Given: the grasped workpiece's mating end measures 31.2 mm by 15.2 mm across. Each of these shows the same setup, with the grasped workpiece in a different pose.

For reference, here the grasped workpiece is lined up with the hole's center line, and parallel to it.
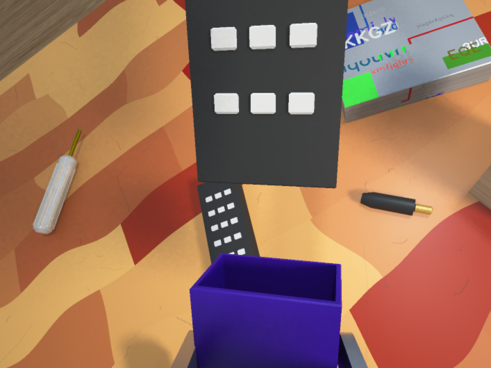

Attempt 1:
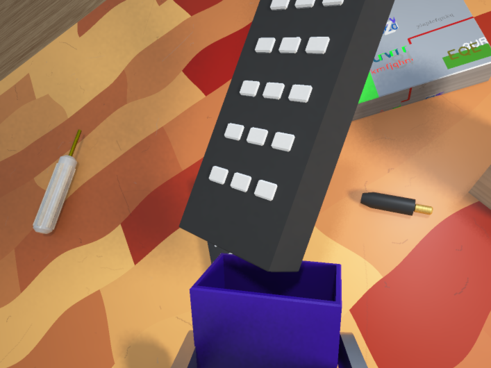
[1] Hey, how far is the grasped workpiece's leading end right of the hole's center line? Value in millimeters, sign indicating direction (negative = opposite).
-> -9
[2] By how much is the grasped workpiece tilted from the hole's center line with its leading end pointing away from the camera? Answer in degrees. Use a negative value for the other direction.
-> -16
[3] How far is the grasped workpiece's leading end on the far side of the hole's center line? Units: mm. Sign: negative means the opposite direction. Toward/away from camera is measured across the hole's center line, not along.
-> 3
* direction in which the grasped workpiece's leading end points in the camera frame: [-0.34, 0.94, -0.01]

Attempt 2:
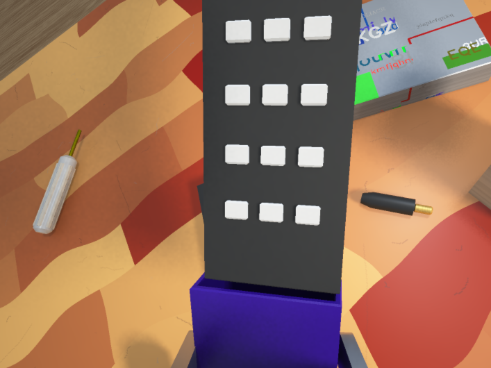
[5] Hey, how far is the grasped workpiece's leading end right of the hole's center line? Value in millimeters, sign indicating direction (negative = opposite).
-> 1
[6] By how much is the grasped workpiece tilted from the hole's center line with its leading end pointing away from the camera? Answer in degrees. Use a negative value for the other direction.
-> -7
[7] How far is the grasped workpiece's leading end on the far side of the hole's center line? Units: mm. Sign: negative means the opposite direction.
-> -5
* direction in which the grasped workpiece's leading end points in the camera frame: [-0.03, 0.98, 0.17]

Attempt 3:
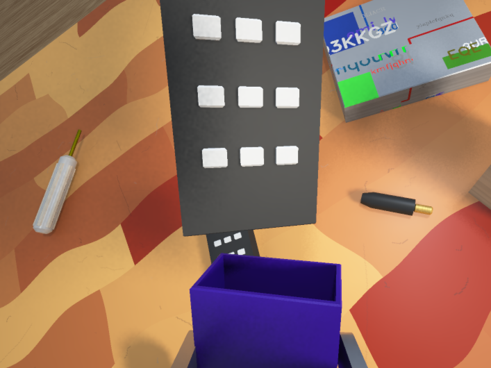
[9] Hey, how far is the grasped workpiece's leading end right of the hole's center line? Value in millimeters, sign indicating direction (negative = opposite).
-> -6
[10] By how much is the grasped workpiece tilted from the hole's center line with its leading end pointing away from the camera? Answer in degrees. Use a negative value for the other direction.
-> 0
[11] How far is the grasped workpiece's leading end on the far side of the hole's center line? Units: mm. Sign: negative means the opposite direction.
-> 1
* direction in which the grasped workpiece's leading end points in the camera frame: [0.00, 0.96, 0.29]

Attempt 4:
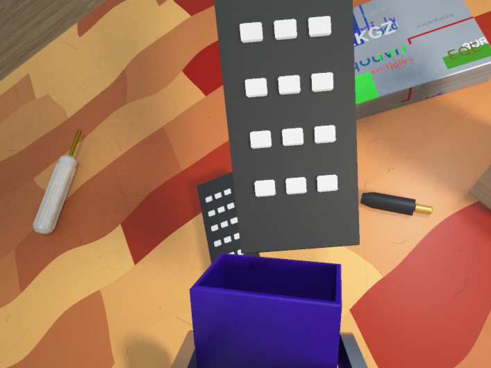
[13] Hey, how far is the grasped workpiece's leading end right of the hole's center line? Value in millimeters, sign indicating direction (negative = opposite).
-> 7
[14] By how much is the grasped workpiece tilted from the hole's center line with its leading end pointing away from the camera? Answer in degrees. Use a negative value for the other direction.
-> -6
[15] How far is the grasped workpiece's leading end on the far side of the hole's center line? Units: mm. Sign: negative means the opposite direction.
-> 8
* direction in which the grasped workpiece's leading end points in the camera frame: [0.08, 0.98, 0.19]

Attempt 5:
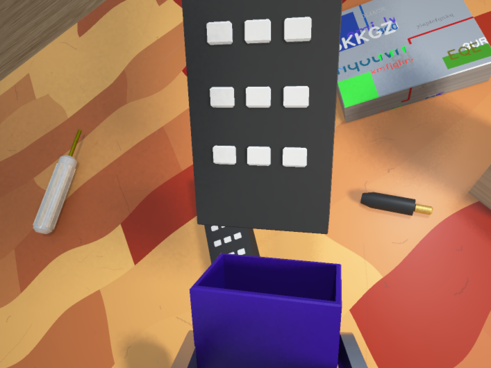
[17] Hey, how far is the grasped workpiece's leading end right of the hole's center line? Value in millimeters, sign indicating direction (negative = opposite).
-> -1
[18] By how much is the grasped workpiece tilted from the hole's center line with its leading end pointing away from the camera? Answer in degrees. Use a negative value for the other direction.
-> -1
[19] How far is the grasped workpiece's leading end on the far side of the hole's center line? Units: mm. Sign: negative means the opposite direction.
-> 1
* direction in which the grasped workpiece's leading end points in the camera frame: [-0.01, 0.96, 0.28]

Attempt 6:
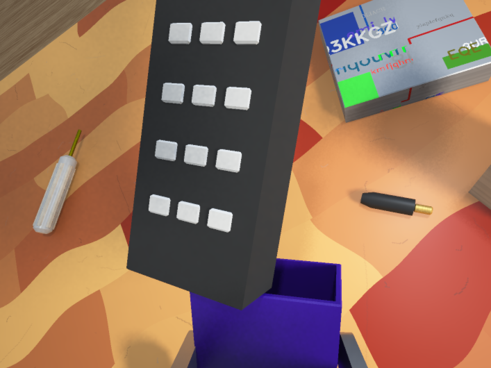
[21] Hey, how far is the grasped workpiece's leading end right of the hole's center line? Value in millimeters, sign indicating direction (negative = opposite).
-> -18
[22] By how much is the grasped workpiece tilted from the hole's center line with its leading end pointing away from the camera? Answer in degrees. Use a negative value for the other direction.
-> -8
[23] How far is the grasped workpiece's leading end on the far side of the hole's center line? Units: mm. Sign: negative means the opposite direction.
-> -5
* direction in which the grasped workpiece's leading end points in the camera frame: [-0.17, 0.98, 0.12]

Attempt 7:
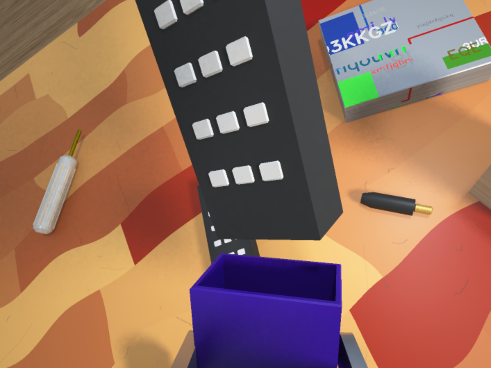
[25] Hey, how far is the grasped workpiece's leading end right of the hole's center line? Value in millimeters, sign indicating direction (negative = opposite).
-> 2
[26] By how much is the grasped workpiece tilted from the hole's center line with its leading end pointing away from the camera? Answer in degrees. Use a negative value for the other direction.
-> 1
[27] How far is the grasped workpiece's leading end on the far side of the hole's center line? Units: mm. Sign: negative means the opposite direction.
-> 3
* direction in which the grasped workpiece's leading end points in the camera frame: [0.25, 0.92, 0.30]
